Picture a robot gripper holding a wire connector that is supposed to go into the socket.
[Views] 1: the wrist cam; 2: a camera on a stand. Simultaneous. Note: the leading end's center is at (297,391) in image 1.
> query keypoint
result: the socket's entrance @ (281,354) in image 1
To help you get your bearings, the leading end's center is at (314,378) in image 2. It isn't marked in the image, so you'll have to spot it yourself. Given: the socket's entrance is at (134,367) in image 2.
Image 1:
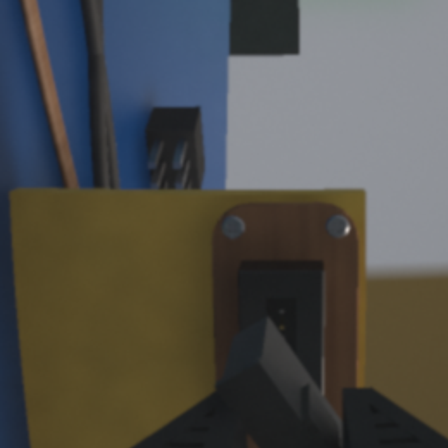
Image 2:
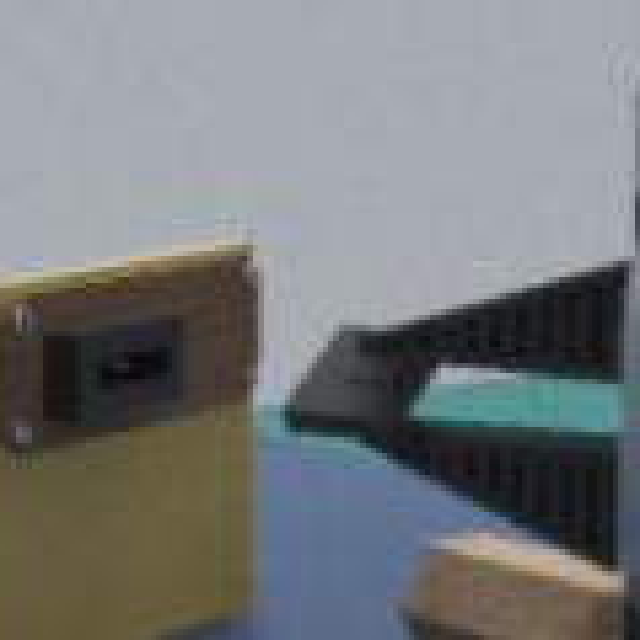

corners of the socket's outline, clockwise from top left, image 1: (266,298), (296,297), (296,407), (268,407)
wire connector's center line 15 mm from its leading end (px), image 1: (296,430)
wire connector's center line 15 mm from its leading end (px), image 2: (375,383)
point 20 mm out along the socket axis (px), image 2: (208,374)
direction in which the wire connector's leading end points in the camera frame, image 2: [-0.76, -0.13, 0.63]
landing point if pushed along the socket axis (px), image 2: (98,358)
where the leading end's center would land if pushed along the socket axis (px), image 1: (298,298)
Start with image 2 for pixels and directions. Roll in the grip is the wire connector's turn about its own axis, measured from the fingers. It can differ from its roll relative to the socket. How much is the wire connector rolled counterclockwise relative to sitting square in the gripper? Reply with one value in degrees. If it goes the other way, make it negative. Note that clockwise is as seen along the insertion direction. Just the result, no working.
31.2
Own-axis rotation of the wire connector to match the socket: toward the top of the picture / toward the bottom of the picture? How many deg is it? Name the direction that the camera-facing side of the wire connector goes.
32.3° up
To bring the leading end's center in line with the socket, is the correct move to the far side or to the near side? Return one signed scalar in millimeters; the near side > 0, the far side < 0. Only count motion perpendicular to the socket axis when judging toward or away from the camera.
-15
